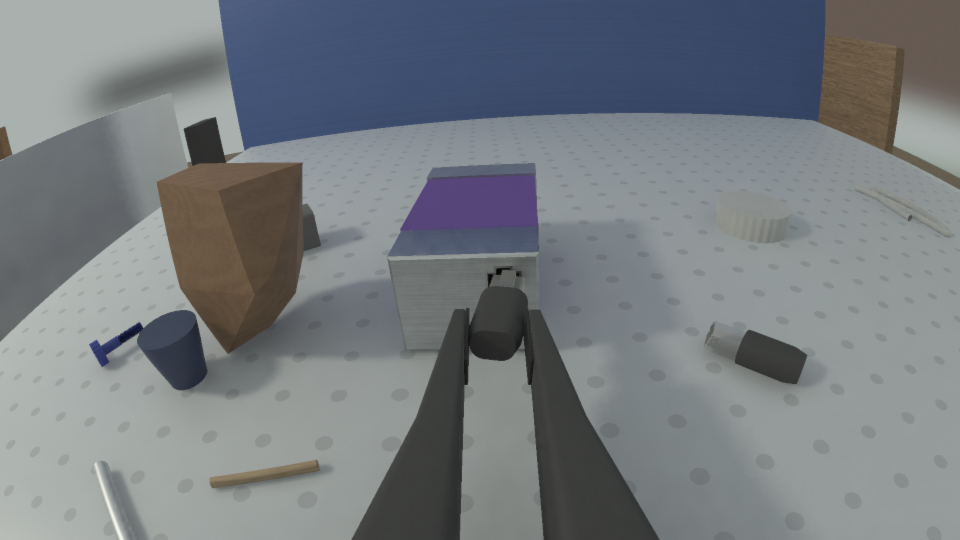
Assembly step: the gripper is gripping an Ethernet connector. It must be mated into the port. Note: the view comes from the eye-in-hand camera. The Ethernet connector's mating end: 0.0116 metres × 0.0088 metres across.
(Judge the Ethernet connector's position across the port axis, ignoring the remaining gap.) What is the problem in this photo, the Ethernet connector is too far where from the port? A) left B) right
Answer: B
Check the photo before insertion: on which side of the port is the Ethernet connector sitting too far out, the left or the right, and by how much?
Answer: The right, 2.0 mm
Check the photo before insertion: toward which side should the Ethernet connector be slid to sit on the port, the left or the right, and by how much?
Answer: The left, 2.0 mm
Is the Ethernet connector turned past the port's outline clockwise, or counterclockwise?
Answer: clockwise
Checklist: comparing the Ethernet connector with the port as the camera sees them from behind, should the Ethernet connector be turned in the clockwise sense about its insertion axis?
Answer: No
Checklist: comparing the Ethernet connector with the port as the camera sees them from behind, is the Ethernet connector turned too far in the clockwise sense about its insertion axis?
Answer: Yes
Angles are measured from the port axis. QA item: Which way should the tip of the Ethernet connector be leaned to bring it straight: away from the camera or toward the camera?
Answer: The tip should be leaned 5.7° toward the camera.
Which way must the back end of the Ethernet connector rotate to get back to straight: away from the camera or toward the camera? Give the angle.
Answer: Away from the camera, 5.7°
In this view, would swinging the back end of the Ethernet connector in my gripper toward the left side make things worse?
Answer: Yes
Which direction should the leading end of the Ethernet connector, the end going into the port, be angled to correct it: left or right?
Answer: left
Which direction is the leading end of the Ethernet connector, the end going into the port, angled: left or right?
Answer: right
